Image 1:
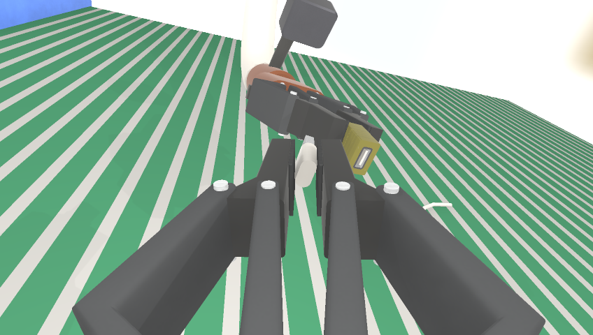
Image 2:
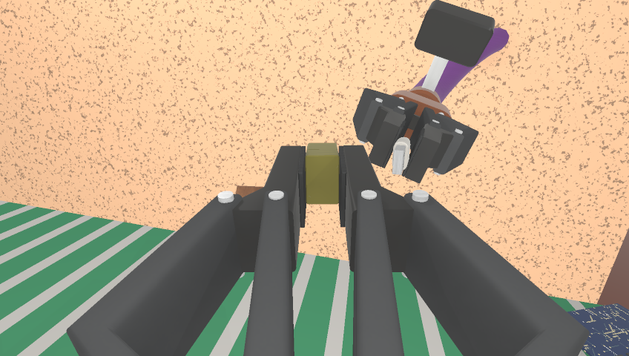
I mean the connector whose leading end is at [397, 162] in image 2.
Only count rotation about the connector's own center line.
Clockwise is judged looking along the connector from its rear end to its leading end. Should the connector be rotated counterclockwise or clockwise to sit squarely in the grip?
Counterclockwise
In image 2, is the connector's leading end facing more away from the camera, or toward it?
Toward
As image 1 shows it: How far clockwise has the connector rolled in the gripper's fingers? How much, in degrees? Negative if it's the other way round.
+18
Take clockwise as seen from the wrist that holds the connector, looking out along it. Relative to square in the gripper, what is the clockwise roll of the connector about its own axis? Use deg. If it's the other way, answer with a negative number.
+18
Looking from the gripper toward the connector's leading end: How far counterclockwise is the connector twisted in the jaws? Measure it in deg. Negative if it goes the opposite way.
-18
